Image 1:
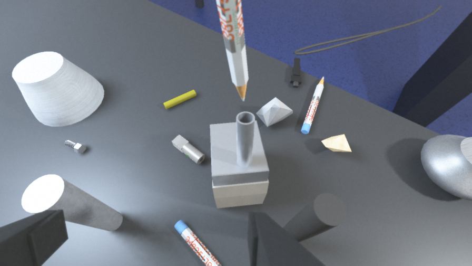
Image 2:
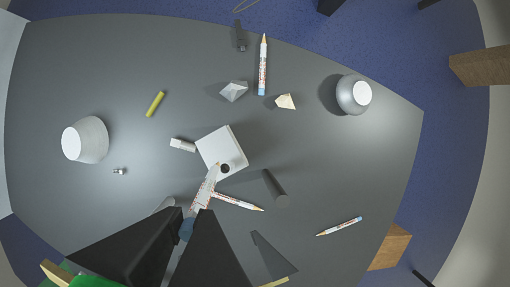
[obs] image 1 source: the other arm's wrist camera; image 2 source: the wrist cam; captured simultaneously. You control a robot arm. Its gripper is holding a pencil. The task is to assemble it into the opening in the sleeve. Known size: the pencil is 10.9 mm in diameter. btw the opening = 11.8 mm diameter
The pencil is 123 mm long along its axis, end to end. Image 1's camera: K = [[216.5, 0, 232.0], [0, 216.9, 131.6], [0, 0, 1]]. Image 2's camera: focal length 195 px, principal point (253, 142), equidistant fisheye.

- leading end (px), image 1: (243, 100)
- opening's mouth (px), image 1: (245, 117)
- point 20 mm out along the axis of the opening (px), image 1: (246, 96)
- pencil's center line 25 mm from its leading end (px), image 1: (240, 78)
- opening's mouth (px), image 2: (224, 168)
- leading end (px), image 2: (219, 161)
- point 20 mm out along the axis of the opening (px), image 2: (222, 170)
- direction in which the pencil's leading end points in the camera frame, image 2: [-0.02, -0.24, 0.97]
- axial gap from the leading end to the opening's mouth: 0.87 cm
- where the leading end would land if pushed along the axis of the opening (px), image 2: (220, 161)
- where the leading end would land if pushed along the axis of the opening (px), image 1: (243, 109)
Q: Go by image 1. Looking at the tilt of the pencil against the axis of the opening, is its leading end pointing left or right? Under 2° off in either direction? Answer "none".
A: right
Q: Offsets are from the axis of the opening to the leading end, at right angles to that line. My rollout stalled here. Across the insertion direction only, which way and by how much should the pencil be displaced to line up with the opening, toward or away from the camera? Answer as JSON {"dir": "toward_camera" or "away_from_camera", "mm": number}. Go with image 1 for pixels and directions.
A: {"dir": "toward_camera", "mm": 9.5}
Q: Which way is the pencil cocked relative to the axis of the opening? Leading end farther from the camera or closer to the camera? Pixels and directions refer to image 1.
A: farther
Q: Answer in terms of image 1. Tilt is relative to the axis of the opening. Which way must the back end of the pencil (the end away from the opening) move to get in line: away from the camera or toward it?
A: Away from the camera
